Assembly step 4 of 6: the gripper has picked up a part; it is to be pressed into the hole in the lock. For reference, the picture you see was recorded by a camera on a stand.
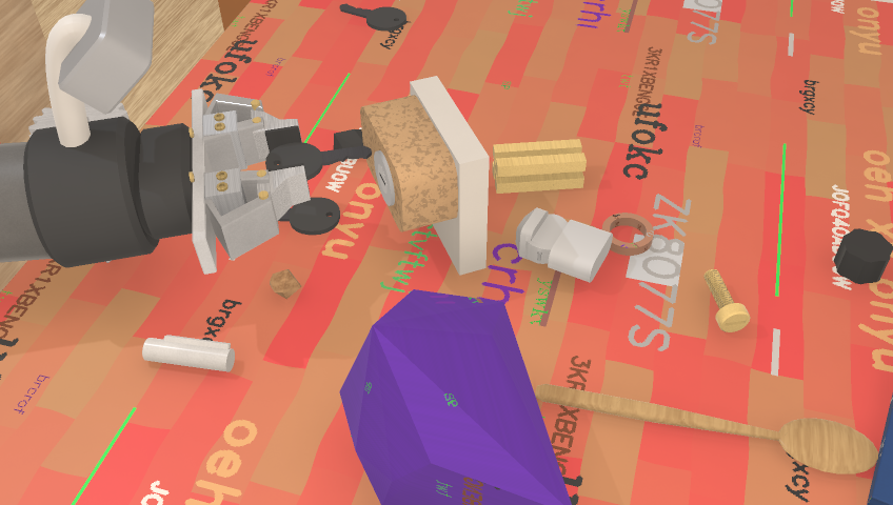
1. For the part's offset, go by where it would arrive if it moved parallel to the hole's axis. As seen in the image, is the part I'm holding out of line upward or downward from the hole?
upward
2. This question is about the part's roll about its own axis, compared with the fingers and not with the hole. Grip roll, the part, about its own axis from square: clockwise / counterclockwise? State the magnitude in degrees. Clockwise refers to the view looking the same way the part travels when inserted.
Can't tell exactly from this view: somewhere between 19° clockwise and 9° counterclockwise. I'd look again from closer, or from another side.
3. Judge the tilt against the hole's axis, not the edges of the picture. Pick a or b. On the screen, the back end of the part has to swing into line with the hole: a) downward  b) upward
a
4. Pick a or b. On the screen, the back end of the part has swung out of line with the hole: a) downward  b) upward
b
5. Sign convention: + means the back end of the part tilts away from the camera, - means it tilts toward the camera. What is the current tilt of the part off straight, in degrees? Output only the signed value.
+7
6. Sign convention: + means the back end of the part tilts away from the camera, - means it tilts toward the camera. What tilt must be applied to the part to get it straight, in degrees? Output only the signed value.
-7
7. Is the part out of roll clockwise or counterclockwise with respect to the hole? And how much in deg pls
Hard to tell from this view: probably between 8° clockwise and 20° counterclockwise. I'd look again from closer, or from another side.
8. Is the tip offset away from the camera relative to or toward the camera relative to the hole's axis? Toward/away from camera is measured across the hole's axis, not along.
away
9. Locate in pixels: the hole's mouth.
[382, 178]
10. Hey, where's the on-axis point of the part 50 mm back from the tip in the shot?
[271, 165]
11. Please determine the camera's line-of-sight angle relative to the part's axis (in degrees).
86°
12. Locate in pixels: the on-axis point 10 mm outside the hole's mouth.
[363, 183]
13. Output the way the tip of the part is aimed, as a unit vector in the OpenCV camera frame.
[0.98, -0.16, 0.14]
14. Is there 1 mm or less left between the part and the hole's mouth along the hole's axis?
yes
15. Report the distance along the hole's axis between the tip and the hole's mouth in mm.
0.3 mm
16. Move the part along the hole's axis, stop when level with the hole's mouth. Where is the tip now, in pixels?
[371, 151]
